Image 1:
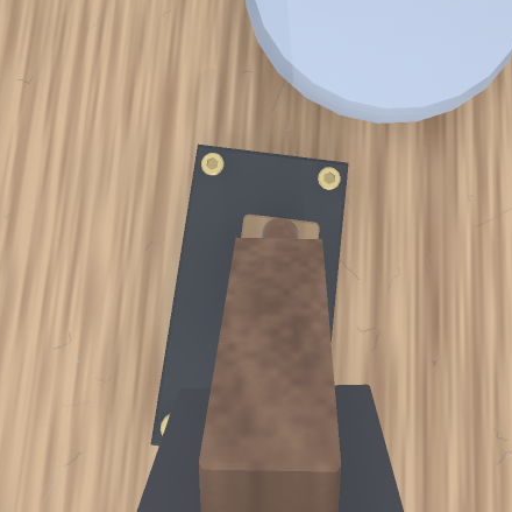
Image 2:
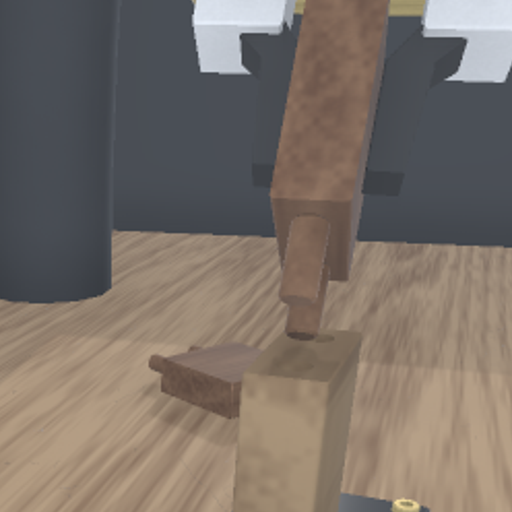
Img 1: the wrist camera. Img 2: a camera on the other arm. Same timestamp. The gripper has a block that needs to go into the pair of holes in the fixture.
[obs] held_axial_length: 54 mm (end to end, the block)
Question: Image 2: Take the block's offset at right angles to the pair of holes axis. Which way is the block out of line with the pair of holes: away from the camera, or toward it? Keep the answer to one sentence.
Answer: It is out of line toward the camera.

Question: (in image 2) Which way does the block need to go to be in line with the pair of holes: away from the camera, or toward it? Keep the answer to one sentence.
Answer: It needs to go away from the camera.

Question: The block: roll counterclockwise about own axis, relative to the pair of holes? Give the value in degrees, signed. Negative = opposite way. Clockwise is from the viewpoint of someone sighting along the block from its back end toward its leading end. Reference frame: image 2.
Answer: 6

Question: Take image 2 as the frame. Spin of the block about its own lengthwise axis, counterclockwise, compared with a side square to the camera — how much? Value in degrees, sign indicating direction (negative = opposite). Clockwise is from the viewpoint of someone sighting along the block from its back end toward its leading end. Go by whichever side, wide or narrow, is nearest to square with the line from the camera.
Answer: -5

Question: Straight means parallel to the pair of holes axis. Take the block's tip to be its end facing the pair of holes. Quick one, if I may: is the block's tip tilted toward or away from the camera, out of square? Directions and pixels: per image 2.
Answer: Toward

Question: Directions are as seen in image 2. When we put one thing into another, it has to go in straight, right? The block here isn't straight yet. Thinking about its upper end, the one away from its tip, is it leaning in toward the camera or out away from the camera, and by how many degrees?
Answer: Out away from the camera, 32 degrees.

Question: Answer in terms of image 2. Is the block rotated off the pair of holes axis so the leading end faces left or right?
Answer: left

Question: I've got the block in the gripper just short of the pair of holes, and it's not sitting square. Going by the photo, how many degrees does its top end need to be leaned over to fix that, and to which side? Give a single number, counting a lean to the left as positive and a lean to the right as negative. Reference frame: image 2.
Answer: 4°

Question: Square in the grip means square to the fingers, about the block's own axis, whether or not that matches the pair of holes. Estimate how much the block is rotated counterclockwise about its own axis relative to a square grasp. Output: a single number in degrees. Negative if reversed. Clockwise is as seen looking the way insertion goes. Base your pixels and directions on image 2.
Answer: -3
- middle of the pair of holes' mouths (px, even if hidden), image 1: (271, 310)
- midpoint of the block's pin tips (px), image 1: (279, 279)
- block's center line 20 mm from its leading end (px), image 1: (276, 358)
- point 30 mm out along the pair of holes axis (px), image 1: (271, 337)
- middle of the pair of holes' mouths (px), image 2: (306, 350)
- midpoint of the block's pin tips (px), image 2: (298, 319)
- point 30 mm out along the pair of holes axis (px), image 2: (324, 189)
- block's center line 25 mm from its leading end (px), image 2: (322, 191)
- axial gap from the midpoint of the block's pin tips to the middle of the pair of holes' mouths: 8 mm
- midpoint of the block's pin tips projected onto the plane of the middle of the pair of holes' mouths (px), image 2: (294, 360)
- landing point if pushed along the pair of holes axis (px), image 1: (279, 275)

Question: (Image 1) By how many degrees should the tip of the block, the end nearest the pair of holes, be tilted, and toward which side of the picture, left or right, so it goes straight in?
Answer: 2° to the left

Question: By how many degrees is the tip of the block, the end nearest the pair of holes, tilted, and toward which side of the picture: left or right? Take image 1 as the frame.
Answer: 2° to the right

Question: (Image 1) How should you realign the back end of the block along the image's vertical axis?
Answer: Tilt it up

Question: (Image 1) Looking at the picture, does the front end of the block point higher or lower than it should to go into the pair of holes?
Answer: higher
